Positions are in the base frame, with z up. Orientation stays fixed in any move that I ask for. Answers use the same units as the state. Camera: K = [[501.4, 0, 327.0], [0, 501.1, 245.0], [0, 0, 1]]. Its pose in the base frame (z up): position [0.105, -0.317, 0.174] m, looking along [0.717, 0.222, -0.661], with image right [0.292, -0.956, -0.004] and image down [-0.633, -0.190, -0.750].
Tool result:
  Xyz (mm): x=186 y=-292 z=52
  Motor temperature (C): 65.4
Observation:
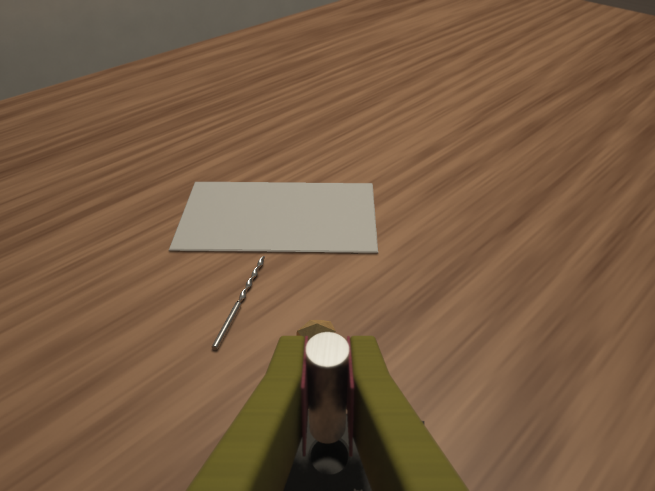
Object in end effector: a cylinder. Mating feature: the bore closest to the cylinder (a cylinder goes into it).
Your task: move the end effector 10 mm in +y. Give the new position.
x=186 y=-282 z=52
